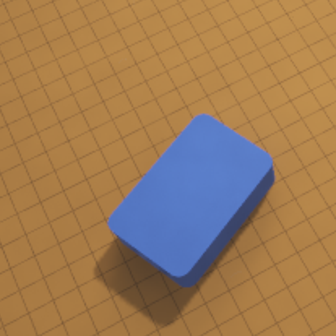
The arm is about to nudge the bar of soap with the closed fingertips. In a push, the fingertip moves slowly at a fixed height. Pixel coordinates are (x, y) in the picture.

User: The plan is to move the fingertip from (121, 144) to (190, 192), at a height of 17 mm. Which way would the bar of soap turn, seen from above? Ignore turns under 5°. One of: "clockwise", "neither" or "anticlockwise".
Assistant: neither

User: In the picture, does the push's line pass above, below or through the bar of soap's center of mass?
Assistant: Through it

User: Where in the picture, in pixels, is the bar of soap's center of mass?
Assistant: (195, 199)
